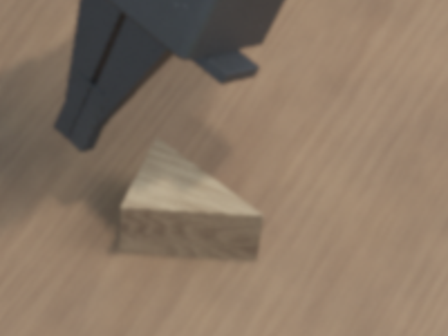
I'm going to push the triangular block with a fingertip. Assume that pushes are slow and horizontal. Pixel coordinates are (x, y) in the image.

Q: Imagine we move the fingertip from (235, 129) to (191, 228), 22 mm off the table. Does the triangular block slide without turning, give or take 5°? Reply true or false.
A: false
